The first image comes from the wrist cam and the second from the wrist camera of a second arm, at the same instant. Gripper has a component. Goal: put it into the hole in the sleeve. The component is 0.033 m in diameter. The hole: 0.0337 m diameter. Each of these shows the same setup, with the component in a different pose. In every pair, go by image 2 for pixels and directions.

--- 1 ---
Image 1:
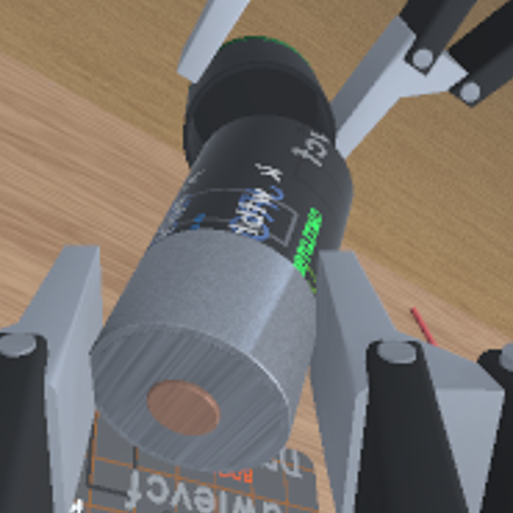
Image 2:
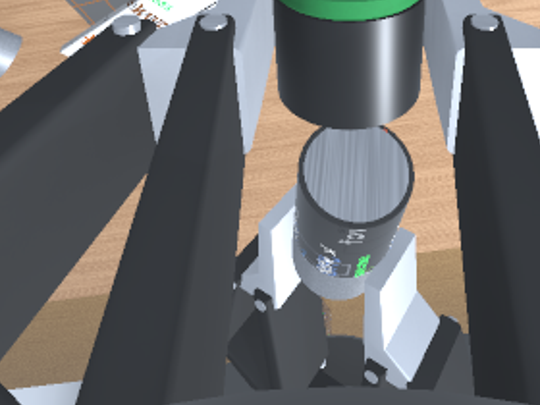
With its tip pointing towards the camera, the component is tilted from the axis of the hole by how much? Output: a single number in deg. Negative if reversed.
+20.6
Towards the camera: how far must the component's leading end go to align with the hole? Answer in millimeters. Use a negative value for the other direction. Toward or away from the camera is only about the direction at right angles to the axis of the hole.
0
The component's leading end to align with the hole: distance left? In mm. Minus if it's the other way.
+2
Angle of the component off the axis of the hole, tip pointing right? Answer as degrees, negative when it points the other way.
+5.8
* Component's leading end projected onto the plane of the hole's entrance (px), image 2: (357,83)

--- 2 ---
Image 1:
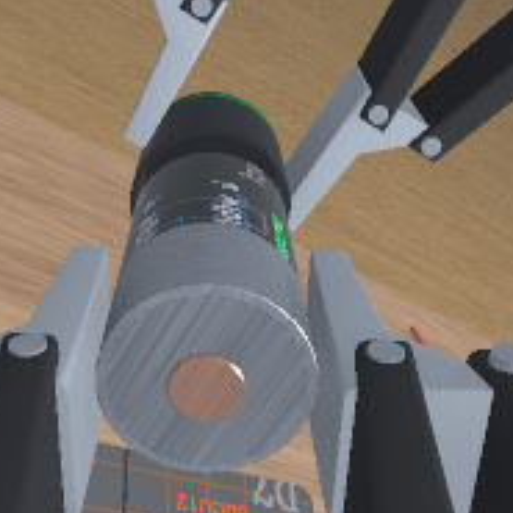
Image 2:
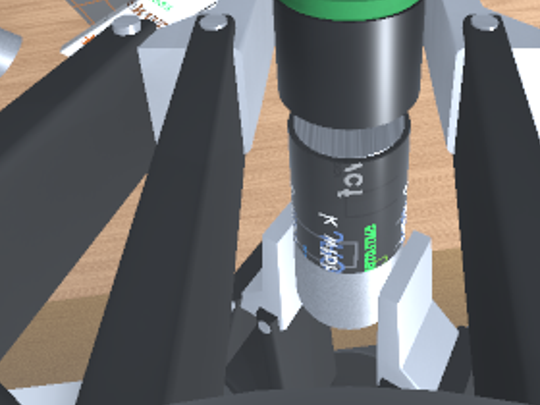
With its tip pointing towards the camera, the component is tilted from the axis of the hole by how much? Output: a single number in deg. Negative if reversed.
-0.1
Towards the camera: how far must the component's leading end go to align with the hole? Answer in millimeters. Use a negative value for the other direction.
0
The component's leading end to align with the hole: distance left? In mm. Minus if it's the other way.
0
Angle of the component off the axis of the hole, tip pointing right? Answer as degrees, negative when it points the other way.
0.0
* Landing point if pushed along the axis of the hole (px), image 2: (349,84)
